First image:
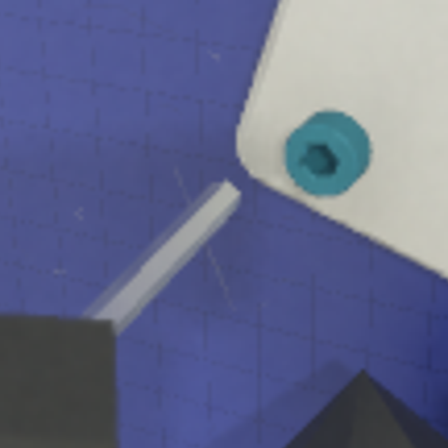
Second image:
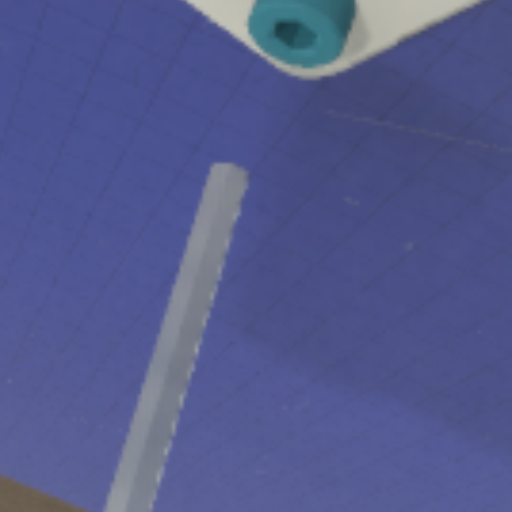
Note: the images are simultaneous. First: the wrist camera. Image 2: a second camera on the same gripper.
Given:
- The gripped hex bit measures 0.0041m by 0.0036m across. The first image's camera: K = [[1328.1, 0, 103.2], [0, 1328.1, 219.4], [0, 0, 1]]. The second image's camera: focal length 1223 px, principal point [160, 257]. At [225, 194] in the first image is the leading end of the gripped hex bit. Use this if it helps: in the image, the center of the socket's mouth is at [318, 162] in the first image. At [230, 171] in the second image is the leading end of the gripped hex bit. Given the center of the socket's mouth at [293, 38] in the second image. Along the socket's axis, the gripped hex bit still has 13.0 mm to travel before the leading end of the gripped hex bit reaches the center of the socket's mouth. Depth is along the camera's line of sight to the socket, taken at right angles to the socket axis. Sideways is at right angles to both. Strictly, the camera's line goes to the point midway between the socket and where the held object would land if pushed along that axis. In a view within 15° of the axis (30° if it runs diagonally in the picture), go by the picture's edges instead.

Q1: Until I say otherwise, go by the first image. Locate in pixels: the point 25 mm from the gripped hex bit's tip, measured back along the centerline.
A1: [118, 306]
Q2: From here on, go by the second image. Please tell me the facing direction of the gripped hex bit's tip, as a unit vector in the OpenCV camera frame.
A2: [0.28, -0.87, 0.41]
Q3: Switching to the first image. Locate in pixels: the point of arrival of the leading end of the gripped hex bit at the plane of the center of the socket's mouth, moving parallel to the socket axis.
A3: [272, 151]
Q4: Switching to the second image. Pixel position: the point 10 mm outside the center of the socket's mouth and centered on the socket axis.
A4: [263, 119]
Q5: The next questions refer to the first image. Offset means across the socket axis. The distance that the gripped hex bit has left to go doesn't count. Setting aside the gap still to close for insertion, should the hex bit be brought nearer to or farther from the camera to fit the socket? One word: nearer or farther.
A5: nearer
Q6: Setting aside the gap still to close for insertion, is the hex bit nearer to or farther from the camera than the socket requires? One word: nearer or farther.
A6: farther
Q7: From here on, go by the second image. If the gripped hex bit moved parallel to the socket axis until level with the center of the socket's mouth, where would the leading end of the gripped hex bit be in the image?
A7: [270, 67]
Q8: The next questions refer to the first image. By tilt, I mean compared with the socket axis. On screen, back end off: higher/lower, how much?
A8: Lower, 2.4°
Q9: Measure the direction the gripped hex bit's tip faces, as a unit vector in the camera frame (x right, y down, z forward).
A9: [0.51, -0.47, 0.72]
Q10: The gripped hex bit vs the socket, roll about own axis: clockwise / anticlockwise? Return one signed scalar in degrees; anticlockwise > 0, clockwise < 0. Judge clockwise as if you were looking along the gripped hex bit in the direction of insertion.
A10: 5.3
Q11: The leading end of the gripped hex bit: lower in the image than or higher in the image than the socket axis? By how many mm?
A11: higher, 5 mm
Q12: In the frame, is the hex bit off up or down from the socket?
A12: up
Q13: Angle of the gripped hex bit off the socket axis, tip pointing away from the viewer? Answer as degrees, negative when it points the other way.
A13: -2.5
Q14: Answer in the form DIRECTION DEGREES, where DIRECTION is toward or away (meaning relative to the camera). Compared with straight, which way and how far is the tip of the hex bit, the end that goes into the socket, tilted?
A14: toward 2.5
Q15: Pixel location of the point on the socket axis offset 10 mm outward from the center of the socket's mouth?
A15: [284, 195]
